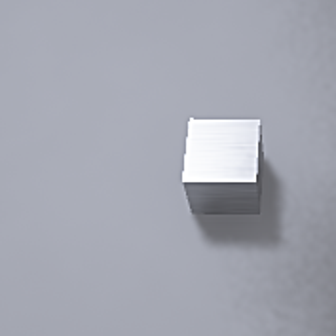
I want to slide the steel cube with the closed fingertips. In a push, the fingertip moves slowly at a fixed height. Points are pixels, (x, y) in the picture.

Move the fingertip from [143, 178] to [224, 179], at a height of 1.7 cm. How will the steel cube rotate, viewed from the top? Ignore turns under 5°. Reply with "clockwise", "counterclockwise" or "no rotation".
counterclockwise

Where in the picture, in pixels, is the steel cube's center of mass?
[225, 167]

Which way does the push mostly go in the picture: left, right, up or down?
right
